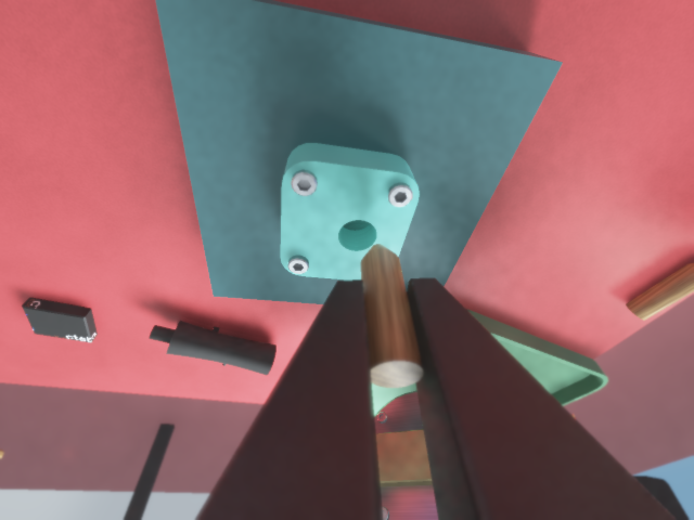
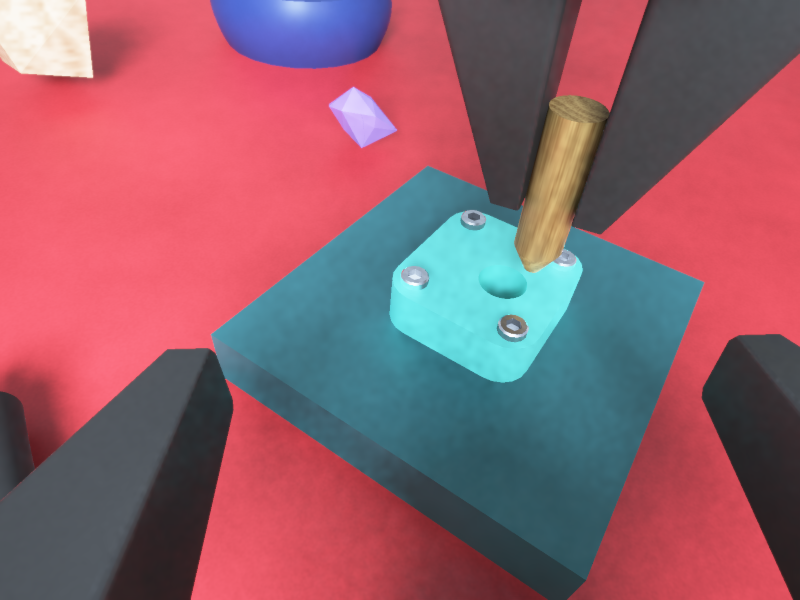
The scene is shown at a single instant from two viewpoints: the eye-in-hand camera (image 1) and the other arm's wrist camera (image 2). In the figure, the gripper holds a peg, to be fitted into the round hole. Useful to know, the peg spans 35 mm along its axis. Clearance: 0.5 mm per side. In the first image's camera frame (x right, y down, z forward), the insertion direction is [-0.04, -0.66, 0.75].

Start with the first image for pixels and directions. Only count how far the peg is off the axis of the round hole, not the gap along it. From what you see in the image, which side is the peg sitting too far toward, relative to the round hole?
The right

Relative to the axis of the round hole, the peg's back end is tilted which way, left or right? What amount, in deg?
left, 1 degree
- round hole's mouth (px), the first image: [357, 236]
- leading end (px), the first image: [377, 248]
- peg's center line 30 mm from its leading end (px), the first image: [391, 348]
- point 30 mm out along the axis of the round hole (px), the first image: [366, 322]
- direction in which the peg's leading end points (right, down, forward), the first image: [-0.01, -0.67, 0.74]
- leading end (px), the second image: [531, 267]
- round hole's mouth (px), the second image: [502, 281]
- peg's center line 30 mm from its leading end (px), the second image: [570, 138]
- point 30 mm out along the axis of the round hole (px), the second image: [536, 163]
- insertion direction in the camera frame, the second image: [-0.08, 0.69, 0.72]
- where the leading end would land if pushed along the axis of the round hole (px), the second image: [524, 288]
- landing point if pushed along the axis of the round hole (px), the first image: [375, 234]

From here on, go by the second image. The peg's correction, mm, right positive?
-5 mm
